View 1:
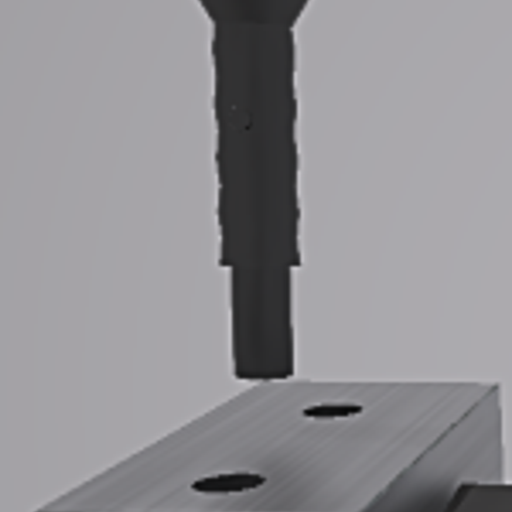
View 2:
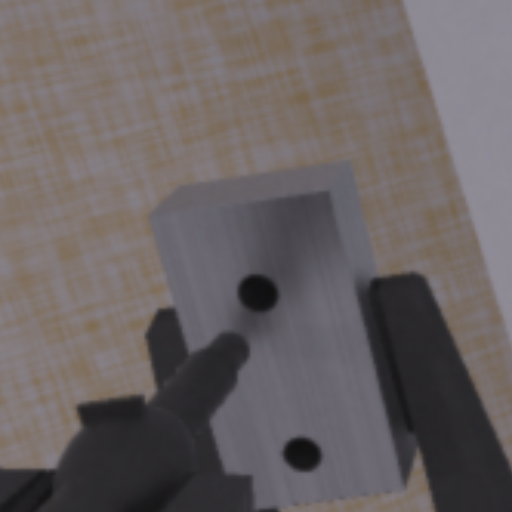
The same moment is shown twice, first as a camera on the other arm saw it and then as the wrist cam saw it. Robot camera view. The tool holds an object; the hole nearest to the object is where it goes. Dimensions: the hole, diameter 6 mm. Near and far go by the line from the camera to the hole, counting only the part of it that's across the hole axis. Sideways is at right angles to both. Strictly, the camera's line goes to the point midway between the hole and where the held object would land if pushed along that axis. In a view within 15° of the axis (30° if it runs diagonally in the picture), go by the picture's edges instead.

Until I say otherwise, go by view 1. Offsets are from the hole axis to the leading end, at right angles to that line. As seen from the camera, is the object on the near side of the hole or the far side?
near
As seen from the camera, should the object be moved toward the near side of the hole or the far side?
far
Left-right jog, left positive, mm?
-6.4 mm
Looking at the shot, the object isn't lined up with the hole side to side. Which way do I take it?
Right
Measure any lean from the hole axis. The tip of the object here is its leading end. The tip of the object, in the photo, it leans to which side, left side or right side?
left
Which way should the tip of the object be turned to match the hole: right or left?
Right
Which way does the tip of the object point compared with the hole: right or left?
Left
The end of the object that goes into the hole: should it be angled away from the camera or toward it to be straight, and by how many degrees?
Away from the camera, 4°
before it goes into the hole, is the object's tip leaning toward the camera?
yes
